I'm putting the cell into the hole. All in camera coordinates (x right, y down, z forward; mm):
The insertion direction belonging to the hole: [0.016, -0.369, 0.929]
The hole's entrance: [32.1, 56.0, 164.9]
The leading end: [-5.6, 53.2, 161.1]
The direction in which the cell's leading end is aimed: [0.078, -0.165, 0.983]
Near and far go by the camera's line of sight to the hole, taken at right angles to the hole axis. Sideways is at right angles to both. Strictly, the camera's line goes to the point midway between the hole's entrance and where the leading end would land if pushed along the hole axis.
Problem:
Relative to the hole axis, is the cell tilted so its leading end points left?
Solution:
no
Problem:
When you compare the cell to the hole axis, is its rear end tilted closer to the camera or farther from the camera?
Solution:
closer
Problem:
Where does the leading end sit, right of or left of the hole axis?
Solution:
left
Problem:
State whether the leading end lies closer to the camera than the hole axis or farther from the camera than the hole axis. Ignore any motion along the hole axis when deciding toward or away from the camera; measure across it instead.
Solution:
closer
